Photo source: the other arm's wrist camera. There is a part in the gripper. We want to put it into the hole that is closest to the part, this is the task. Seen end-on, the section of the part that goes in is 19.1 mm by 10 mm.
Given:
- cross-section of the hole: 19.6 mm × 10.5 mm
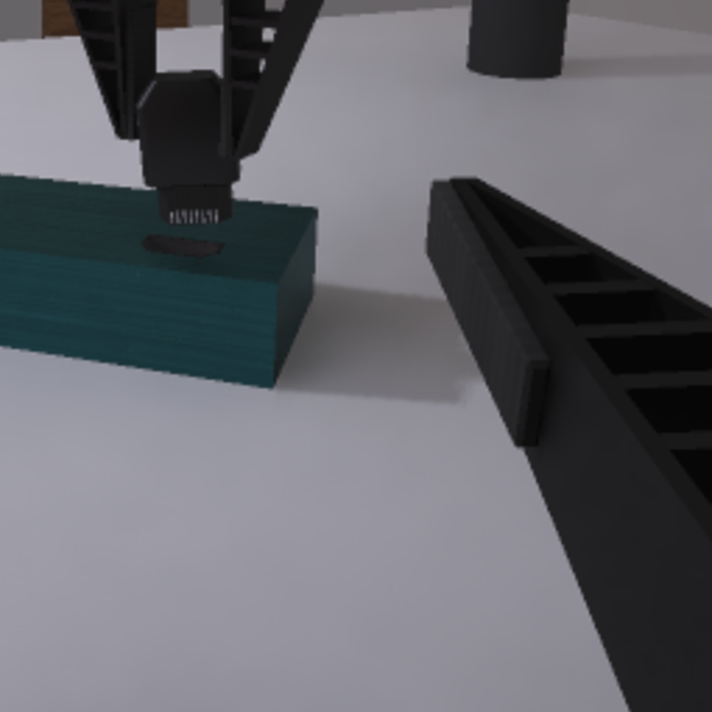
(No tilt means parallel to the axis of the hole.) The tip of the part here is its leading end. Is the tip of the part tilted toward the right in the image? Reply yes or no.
yes

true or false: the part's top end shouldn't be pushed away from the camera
false

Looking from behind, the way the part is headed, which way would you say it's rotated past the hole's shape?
Counterclockwise.

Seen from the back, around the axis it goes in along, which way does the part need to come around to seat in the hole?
Clockwise

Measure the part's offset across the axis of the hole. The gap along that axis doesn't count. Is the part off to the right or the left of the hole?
It's off to the right.

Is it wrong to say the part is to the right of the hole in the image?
No
